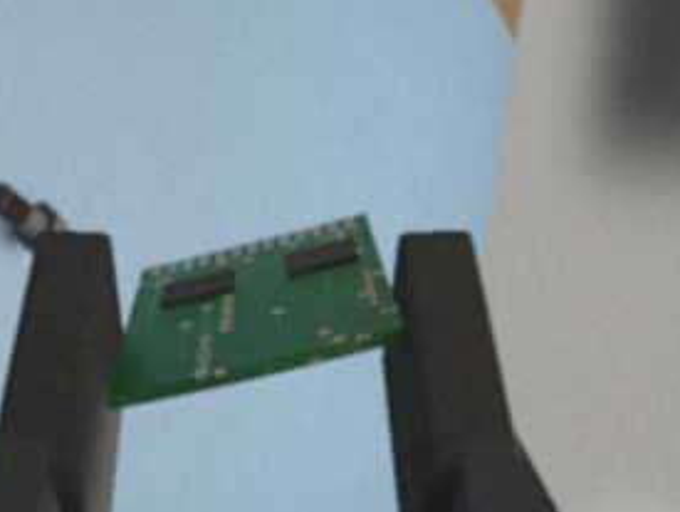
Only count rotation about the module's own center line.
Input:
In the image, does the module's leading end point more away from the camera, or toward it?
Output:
Away
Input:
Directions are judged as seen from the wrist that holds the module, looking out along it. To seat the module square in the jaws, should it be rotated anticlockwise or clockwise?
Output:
Clockwise
